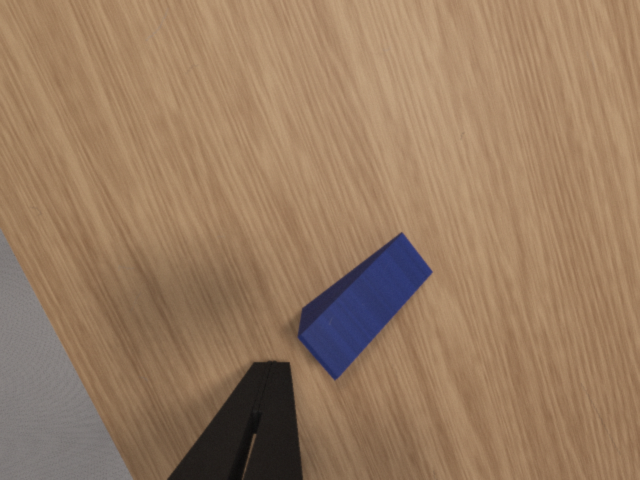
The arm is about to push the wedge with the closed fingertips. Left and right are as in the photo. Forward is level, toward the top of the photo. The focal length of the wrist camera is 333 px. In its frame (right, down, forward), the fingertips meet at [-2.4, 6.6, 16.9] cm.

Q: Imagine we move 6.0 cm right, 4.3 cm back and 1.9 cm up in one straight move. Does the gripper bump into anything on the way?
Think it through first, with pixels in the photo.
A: Path of the gripper's tip: [272, 369] to [397, 475]
Height above the table: 0.4 cm to 2.3 cm
Nothing is in the way.
Answer: No.
